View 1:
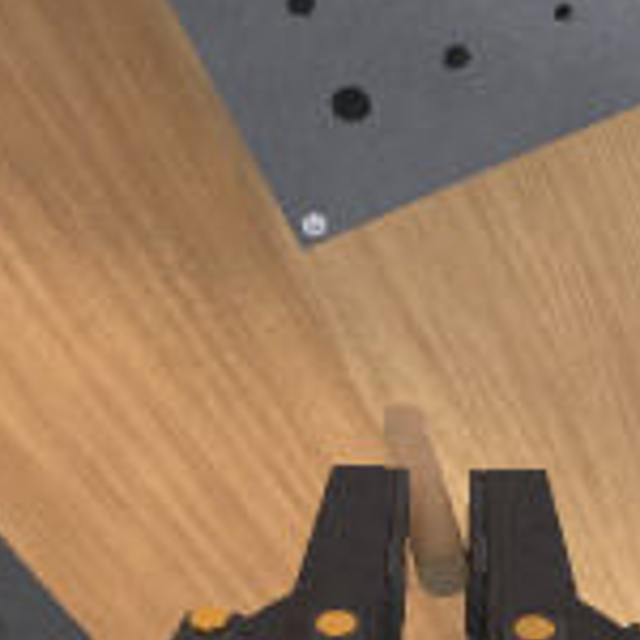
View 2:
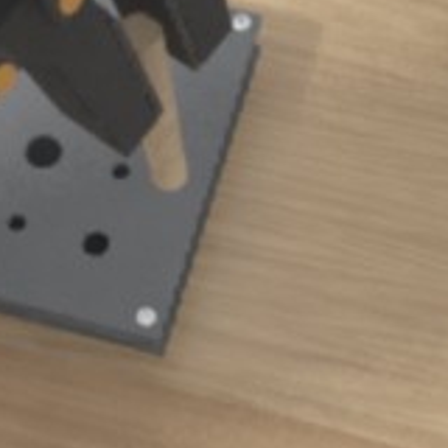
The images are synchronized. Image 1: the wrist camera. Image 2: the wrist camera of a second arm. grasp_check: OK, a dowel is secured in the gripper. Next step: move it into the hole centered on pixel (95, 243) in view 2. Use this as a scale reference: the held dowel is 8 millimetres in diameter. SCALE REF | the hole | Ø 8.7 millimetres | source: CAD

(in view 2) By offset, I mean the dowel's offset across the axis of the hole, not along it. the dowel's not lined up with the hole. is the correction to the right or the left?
to the left

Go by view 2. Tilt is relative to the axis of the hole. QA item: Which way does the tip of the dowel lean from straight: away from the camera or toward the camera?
The tip leans 5° toward the camera.

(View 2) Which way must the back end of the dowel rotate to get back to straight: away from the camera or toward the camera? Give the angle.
Toward the camera, 5°

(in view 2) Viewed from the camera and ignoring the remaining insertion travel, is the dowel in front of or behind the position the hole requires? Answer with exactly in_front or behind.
in_front

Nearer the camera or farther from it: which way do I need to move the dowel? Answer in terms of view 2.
Farther from it.

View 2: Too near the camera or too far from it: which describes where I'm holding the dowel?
Too near the camera.
